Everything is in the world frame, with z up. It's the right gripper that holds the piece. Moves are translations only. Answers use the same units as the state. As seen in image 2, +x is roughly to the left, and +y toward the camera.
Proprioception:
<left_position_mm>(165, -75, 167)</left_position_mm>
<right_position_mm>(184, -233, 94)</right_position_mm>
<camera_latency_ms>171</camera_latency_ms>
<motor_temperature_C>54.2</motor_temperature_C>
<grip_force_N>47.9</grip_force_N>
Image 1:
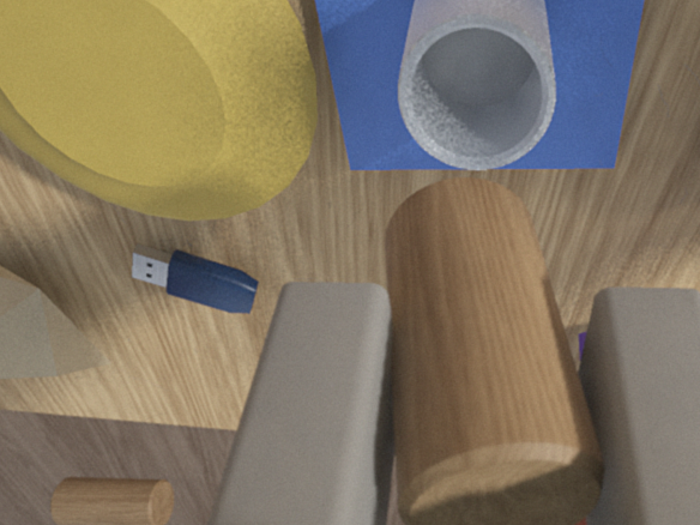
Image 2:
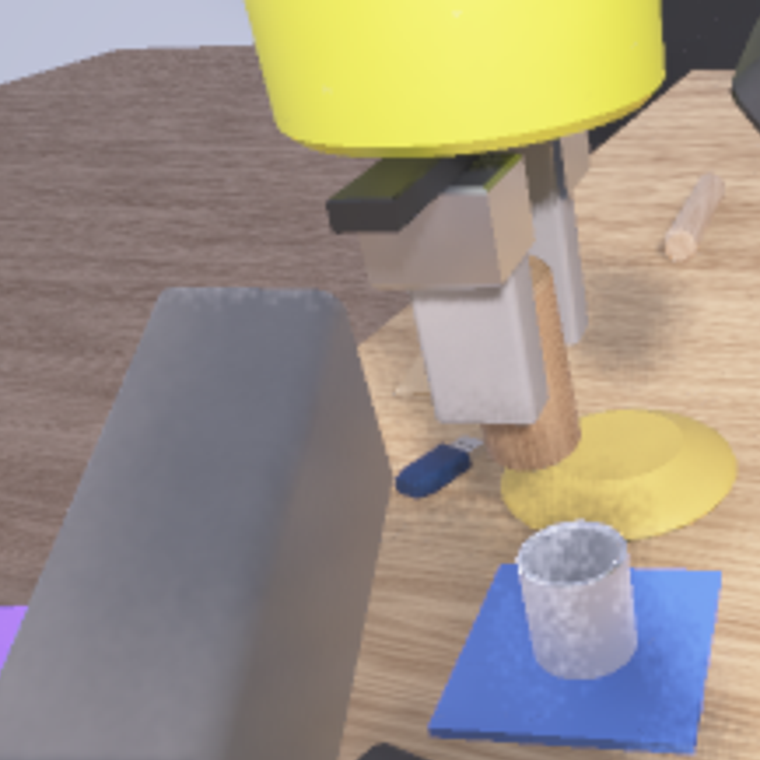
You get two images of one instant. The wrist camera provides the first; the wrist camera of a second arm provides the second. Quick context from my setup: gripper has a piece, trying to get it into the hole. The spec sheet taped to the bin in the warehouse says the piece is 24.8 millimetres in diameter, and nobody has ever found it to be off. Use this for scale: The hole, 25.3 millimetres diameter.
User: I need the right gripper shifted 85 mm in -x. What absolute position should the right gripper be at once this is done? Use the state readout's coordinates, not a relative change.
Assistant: (99, -233, 94)
